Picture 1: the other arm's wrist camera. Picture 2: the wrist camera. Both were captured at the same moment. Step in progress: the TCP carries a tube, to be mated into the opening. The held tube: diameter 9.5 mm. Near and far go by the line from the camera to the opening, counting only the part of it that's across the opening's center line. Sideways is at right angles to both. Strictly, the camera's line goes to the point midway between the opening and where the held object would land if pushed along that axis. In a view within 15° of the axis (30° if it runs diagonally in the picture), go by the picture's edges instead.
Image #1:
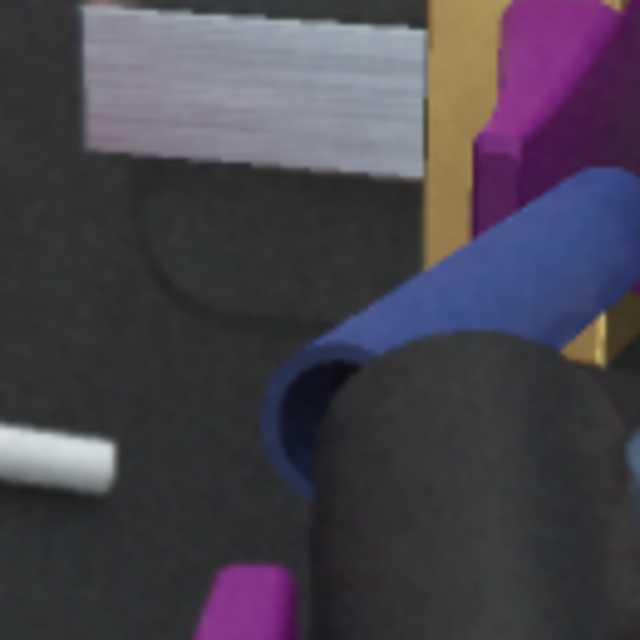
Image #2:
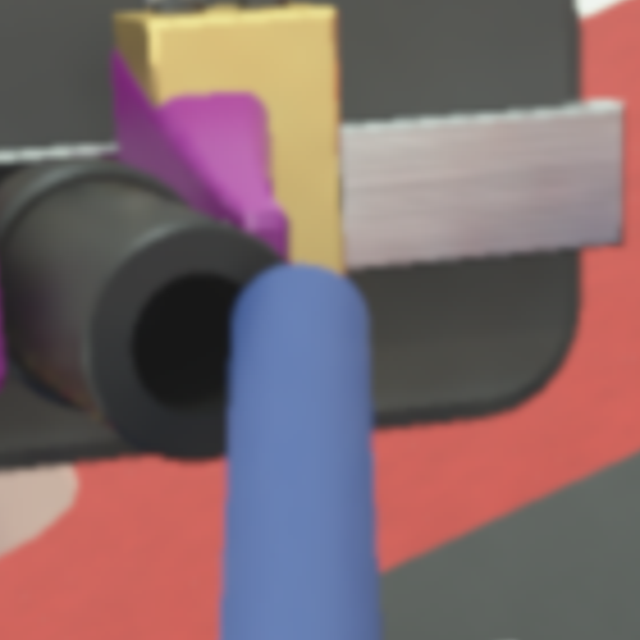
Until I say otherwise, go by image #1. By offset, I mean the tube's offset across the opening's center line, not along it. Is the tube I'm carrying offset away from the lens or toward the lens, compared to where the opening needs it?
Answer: It's offset toward the lens.
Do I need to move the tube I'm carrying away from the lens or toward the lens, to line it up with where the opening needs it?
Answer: I need to move it away from the lens.
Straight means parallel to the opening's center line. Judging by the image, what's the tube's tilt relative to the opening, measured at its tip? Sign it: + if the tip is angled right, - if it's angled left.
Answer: -18°
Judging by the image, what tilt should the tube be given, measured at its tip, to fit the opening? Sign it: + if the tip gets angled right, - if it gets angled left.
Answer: 18°
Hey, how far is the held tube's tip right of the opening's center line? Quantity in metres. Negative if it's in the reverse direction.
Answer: -0.0068
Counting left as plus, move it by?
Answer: -6.8 mm
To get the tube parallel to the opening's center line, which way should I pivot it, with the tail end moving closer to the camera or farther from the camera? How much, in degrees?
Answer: 19° closer
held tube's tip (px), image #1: (342, 428)
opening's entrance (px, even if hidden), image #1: (468, 462)
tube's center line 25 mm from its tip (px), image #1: (469, 331)
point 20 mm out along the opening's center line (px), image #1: (454, 276)
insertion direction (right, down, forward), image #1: [0.05, 0.64, -0.76]
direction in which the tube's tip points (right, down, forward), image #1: [-0.27, 0.36, -0.90]
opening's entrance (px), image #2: (200, 345)
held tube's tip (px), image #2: (300, 325)
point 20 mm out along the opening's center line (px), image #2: (288, 394)
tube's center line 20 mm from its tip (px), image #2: (300, 474)
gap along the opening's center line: 0.0022 m
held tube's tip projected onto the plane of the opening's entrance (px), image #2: (291, 321)
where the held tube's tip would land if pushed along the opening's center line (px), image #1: (342, 451)
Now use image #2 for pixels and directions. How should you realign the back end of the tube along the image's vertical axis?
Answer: Tilt it up
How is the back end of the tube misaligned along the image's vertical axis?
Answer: Tilted down
